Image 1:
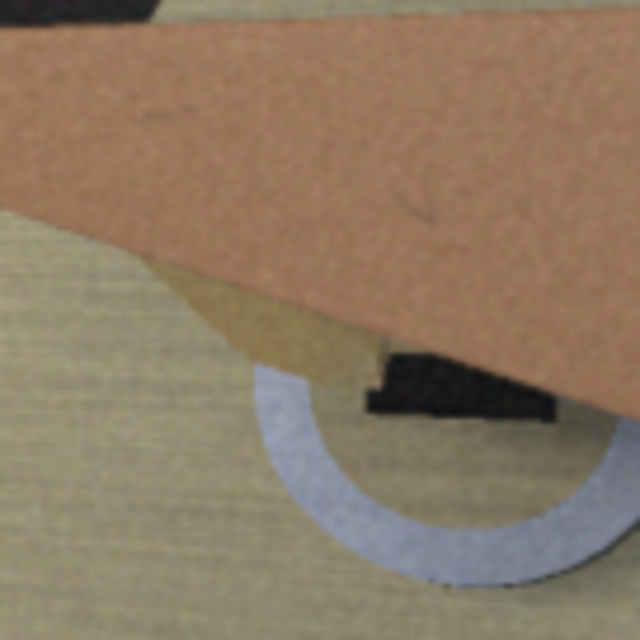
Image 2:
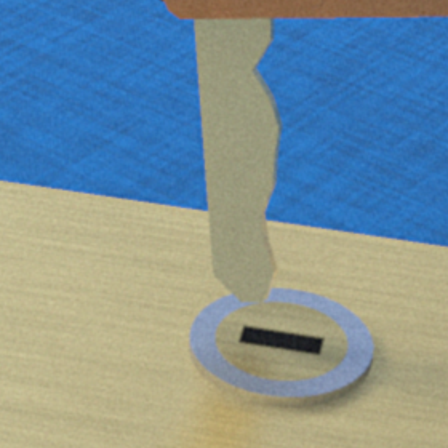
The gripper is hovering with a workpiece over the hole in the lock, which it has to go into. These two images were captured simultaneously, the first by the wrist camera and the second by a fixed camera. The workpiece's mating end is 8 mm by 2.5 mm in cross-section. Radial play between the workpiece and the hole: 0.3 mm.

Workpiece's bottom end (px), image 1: (362, 365)
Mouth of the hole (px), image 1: (460, 386)
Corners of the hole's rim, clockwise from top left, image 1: (365, 351), (558, 356), (558, 423), (364, 414)
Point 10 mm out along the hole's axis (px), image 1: (395, 361)
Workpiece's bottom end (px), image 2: (255, 299)
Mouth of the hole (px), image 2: (281, 340)
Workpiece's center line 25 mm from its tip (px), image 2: (237, 61)
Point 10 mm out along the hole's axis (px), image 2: (288, 261)
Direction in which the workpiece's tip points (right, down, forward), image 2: [0.08, 0.99, 0.15]
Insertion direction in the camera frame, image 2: [-0.03, 0.84, 0.54]
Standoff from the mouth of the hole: 4.4 mm
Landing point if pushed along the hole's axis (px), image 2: (252, 334)
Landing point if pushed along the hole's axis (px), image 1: (390, 376)

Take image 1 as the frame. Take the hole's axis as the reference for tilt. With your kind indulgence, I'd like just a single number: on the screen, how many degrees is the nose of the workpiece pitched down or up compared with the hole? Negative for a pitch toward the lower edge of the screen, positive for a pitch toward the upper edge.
-16.1°

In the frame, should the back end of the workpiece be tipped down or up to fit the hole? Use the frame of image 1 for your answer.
down

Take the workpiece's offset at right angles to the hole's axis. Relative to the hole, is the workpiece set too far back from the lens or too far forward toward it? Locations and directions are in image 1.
Too far back from the lens, 3.1 mm.

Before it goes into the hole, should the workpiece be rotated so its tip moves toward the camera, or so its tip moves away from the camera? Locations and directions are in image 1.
It should be rotated so its tip moves away from the camera.

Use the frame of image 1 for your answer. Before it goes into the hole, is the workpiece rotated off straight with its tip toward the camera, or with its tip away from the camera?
It's rotated with its tip toward the camera.
